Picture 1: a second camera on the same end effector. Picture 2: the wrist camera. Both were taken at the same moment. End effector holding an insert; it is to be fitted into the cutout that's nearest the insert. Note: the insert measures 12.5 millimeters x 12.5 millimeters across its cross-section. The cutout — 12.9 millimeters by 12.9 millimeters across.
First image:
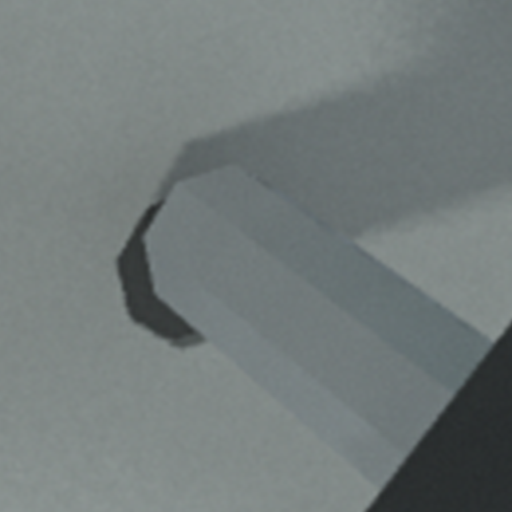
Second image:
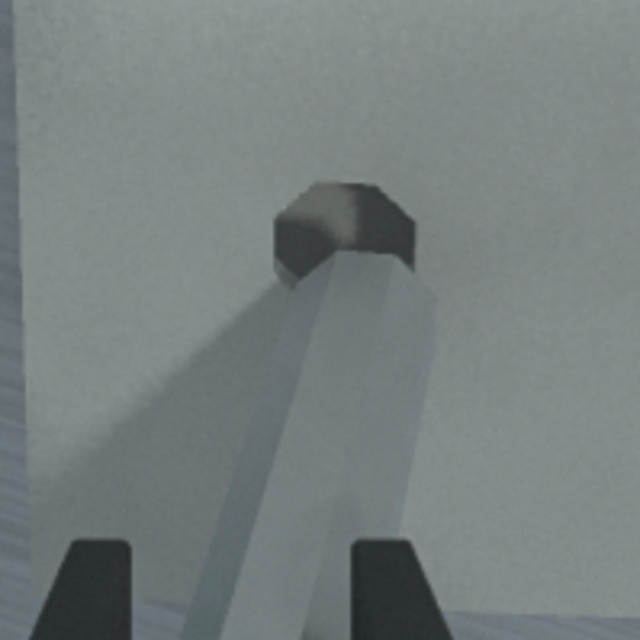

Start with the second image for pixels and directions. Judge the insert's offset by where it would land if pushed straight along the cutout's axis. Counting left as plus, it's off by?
-2.0 mm
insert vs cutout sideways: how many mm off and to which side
2.0 mm, right
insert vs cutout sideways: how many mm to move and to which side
2.0 mm, left
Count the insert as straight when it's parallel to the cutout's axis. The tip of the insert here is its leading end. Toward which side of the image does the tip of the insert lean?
Right
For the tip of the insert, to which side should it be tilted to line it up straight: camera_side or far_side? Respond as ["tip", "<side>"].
["tip", "camera_side"]
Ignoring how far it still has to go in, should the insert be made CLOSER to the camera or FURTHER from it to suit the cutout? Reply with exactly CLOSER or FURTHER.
CLOSER
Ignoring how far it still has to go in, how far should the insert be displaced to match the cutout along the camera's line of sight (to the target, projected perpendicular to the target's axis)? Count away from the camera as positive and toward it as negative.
-3.2 mm
